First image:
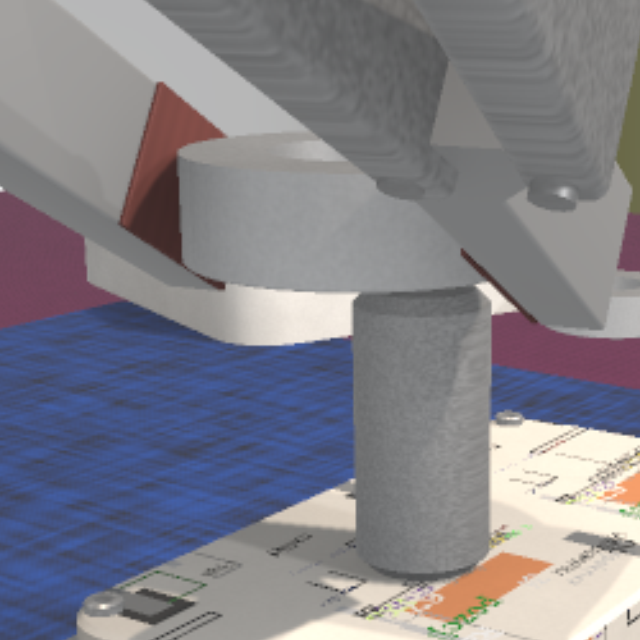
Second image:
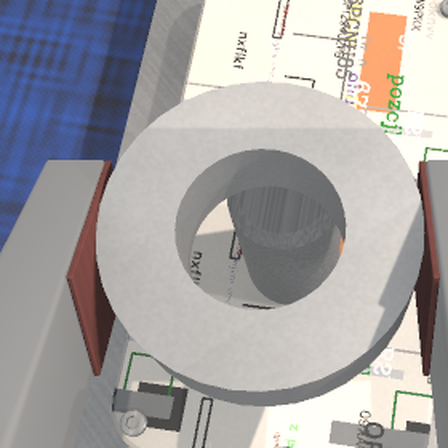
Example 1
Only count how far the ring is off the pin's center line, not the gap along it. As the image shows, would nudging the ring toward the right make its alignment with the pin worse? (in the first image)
No

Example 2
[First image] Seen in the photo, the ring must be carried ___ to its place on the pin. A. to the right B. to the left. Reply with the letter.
A

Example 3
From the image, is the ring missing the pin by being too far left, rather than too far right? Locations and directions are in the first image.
Yes

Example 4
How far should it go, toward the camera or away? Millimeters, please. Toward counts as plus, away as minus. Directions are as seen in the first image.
-11 mm

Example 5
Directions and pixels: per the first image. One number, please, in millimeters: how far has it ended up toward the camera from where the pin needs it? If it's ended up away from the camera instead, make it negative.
+11 mm
